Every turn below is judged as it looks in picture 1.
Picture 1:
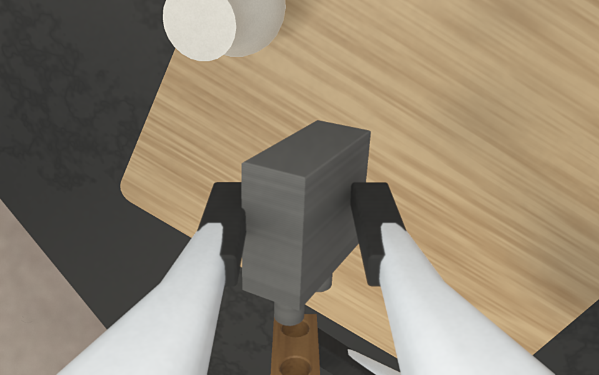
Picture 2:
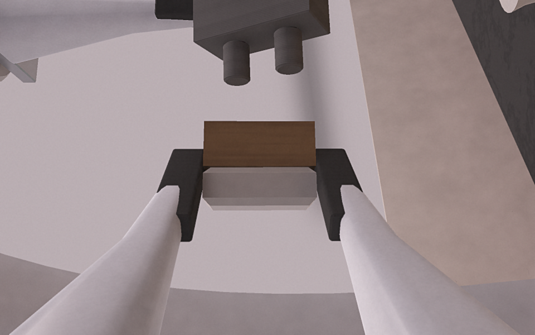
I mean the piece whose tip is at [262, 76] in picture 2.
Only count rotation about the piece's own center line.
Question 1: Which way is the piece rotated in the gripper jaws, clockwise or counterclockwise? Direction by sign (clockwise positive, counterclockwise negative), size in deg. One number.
29
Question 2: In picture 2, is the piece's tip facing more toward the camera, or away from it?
toward
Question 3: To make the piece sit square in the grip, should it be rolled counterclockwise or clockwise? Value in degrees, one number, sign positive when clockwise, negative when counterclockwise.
-29
